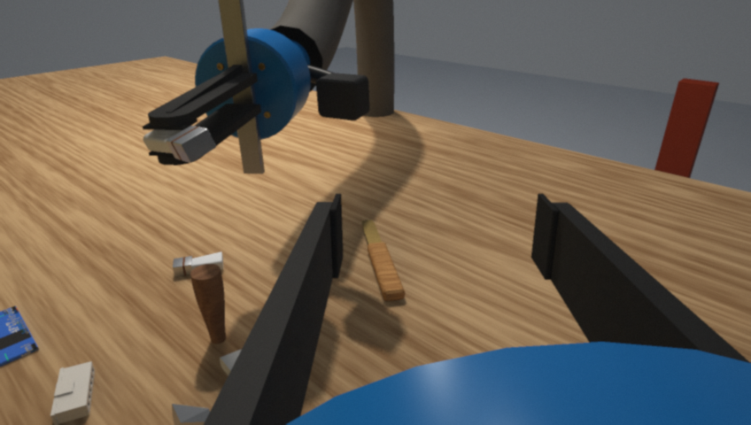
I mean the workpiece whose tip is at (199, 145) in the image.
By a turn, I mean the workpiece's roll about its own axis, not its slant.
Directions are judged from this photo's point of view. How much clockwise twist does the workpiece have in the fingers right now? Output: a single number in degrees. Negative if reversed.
-16
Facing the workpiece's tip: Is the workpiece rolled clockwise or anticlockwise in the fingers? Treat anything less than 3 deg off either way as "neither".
anticlockwise
